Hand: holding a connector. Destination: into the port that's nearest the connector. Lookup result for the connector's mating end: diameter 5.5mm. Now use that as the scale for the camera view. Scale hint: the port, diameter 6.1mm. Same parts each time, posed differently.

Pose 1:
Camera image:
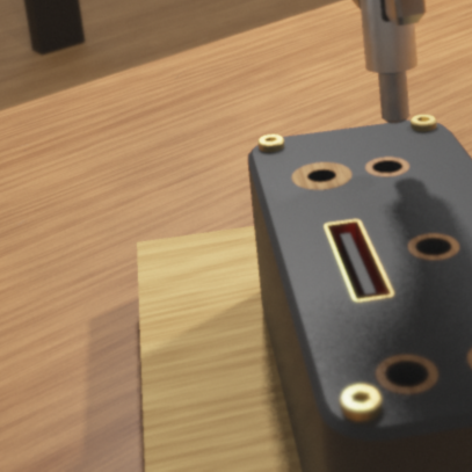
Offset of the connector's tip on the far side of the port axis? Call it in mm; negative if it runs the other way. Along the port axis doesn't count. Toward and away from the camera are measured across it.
1.5
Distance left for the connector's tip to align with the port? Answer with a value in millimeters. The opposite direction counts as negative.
2.1
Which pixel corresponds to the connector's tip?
(395, 120)

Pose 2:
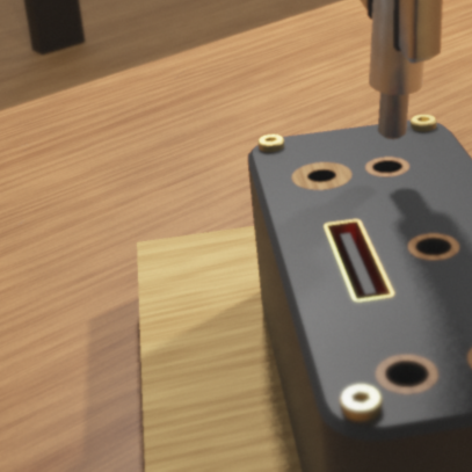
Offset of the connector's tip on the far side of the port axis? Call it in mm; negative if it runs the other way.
-3.0
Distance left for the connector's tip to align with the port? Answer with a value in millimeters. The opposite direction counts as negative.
1.1
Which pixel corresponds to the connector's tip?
(391, 134)

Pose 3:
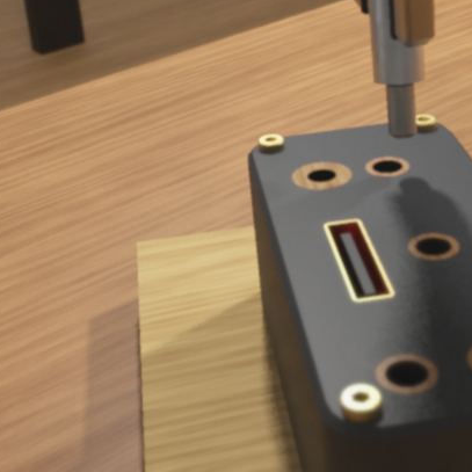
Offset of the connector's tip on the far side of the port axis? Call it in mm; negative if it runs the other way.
-0.8
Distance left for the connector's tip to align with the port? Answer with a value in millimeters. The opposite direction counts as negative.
3.3
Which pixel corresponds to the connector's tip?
(403, 136)
